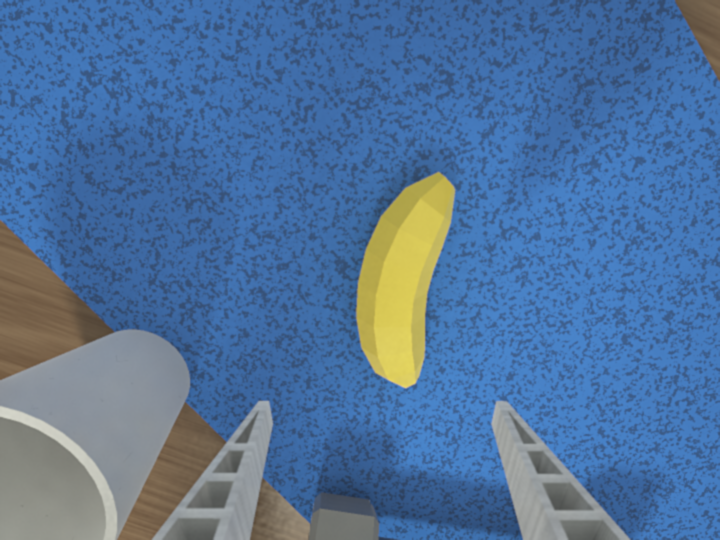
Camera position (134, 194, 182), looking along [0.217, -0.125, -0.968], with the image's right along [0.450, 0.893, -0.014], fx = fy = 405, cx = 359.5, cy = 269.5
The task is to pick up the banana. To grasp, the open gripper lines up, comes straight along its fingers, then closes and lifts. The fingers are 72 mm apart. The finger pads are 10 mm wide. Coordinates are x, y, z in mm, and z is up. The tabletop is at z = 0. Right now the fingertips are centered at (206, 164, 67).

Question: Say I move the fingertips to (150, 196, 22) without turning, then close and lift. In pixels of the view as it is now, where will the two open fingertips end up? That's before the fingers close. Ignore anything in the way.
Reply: (296, 200) and (480, 198)

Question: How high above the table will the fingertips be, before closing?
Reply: 22 mm

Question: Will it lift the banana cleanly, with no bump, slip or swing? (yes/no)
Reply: no

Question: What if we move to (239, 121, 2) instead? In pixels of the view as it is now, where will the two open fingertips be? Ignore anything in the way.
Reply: (258, 422) and (399, 422)

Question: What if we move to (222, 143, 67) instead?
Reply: (240, 474) and (453, 474)

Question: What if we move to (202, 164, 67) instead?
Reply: (264, 404) and (488, 405)

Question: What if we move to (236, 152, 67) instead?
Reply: (281, 495) and (491, 496)

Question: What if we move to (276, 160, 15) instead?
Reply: (360, 468) and (508, 468)

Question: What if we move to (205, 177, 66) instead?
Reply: (303, 394) and (528, 394)

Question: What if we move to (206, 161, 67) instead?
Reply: (261, 416) and (483, 417)

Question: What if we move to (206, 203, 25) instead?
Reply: (373, 317) and (549, 316)
